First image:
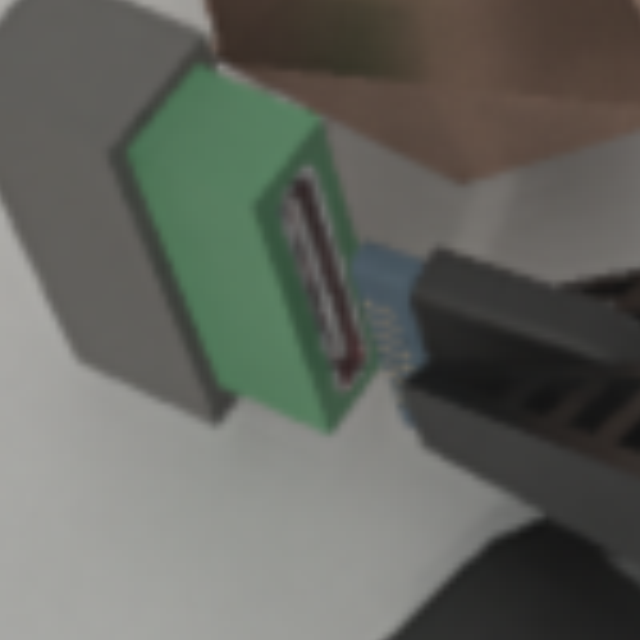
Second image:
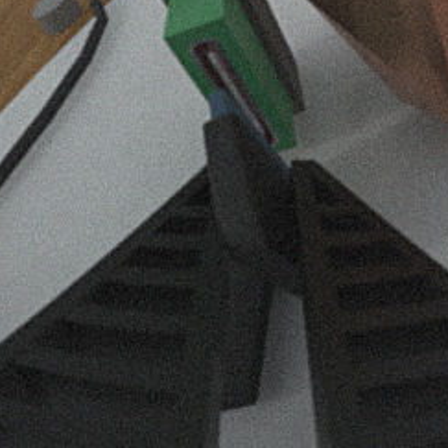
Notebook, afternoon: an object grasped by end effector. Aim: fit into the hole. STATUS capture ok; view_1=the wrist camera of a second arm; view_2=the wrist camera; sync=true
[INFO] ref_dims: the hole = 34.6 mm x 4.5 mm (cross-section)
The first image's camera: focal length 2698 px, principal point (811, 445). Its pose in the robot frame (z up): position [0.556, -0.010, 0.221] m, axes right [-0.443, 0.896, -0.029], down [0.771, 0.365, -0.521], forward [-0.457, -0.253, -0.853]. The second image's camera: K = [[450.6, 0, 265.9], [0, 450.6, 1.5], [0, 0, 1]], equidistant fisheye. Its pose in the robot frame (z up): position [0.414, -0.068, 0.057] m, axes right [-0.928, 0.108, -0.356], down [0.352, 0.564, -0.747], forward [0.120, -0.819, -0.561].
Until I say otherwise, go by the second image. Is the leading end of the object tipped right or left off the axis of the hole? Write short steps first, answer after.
Leading end at (254, 138)
30 mm back along its center line: (286, 270)
If it were straight, that would be at (265, 273)
The difference has a component of 20.8 px right
At about 5.98 px/mm, that's 20.8 / 5.98 = 3.5 mm
Its tail end leans asin(3.5 / 30) = 7° that way, so its leading end points left
So: Left

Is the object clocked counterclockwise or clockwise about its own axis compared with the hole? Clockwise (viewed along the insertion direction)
Counterclockwise

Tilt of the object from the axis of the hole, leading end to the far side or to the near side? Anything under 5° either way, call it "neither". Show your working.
If it were straight, the object would be seen about 53° from end-on
It's seen about 52° from end-on
Its tail end leans 53 - 52 = 1° to the near side, so its leading end points to the far side
So: neither

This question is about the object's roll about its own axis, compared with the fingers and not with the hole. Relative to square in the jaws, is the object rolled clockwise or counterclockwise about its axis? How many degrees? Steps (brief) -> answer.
Across its leading end, its midline runs from (245, 142) to (263, 134)
Square in the fingers, that would run from (244, 139) to (264, 137)
So it's rolled about 24° counterclockwise
So: Counterclockwise, 24°

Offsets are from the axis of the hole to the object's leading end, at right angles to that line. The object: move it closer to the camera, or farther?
Closer

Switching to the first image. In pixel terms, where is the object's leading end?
(385, 336)

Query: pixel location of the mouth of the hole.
(326, 285)

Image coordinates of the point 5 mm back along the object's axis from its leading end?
(428, 351)

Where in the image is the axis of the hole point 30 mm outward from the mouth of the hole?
(574, 396)

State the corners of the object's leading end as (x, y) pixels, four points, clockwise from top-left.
(365, 234), (418, 398), (403, 429), (348, 267)

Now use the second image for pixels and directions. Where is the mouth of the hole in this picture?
(238, 100)

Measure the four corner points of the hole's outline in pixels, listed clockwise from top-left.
(190, 46), (212, 39), (277, 142), (259, 147)

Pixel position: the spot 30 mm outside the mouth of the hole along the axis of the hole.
(246, 231)

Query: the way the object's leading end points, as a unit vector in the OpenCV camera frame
[-0.19, -0.55, 0.81]

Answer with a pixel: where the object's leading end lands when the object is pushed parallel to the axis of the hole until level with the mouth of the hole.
(252, 117)

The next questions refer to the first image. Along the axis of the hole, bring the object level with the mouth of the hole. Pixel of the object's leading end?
(340, 316)

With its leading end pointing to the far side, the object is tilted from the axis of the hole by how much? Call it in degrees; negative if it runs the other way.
-4

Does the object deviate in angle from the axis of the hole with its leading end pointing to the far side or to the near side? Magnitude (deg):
Near side, 4°
